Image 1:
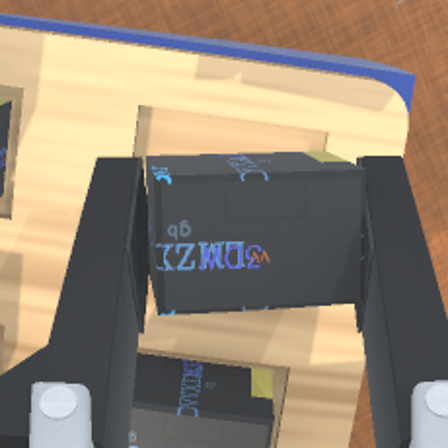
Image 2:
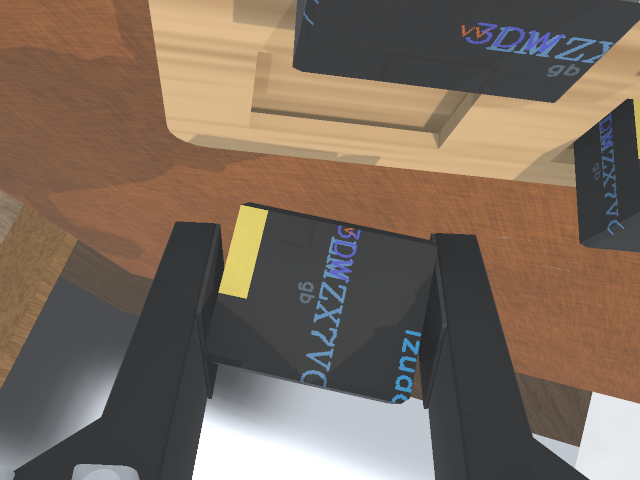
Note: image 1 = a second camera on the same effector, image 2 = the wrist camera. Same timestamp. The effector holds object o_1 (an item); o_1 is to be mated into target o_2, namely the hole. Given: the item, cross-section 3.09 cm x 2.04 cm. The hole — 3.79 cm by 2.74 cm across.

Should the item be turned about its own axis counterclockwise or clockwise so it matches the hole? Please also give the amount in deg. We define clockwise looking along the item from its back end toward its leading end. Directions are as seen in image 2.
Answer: Clockwise, 8.3 degrees
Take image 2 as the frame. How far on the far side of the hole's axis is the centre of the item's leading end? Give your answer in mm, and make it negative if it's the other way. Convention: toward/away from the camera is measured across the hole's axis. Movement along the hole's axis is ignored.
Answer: 0.6
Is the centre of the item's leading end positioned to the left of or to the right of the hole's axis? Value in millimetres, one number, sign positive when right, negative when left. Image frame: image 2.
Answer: -2.8
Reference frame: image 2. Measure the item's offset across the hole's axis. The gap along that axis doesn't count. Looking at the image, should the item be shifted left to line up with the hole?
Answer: No
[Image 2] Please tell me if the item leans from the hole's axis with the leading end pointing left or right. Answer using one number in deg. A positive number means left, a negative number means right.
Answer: -9.5
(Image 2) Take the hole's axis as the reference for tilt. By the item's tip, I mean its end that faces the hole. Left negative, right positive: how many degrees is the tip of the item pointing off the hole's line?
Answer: 9.5°
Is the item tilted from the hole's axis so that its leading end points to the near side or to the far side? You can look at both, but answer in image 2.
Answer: Near side
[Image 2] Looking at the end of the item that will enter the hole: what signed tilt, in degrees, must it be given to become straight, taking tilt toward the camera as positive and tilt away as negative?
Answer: -2.8°
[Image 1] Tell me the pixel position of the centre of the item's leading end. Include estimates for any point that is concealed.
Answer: (237,211)
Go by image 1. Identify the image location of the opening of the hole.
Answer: (224,185)
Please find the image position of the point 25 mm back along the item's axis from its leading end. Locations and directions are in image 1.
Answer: (264,244)
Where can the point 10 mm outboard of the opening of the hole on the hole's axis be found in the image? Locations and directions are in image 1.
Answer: (223,197)
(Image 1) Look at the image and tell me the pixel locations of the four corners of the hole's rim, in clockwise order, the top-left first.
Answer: (138,104), (328,131), (307,263), (123,237)
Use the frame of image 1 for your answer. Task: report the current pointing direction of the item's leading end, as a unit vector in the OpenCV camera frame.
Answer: [-0.22, -0.08, 0.97]
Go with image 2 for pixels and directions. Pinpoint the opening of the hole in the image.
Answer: (359,106)
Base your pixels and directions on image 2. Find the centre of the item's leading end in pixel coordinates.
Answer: (338,235)
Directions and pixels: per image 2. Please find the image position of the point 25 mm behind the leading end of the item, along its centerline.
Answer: (305,383)
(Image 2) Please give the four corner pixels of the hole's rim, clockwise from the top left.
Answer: (257,51), (491,81), (438,149), (248,127)
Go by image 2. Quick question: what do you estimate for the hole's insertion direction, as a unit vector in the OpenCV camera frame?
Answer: [0.05, -0.96, 0.29]
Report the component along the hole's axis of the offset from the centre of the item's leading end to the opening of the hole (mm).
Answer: 23.8 mm
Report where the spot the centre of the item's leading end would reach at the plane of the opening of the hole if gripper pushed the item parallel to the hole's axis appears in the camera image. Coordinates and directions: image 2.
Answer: (344,107)
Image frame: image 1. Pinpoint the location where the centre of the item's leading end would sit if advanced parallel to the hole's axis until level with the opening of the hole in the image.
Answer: (237,182)
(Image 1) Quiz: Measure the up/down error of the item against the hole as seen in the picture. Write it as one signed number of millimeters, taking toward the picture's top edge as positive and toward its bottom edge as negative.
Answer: +0.6 mm
